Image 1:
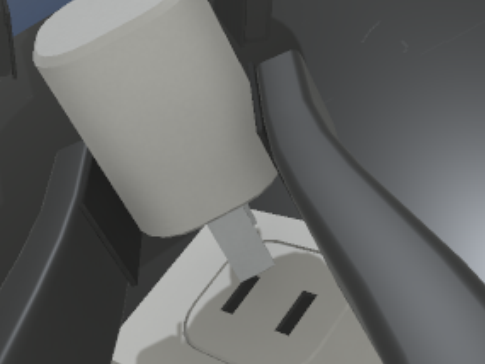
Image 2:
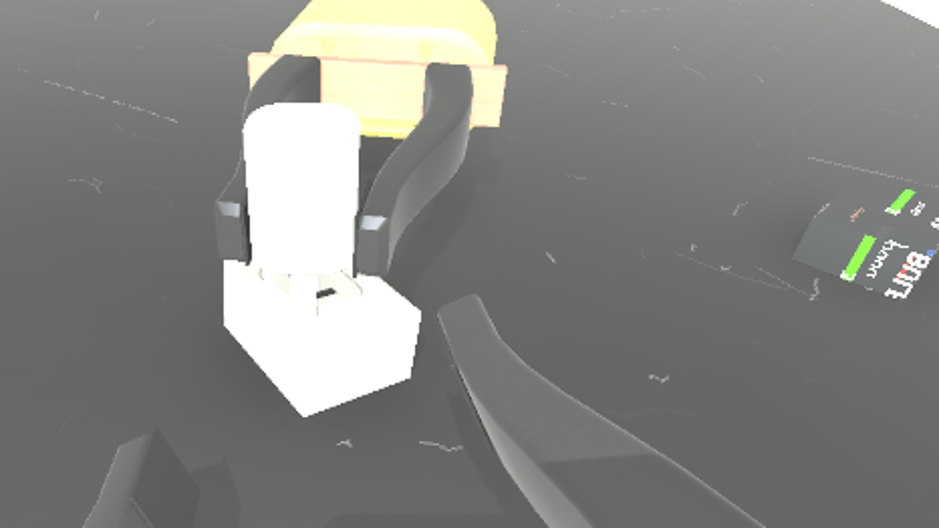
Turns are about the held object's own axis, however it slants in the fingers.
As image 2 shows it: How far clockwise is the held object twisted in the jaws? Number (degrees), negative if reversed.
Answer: -10
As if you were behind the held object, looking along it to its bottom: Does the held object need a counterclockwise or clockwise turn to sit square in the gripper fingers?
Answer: Clockwise
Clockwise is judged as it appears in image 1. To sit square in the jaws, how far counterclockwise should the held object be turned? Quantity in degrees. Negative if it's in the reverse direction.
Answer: -10
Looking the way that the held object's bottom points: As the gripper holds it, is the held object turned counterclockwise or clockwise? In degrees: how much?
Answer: Counterclockwise, 10°
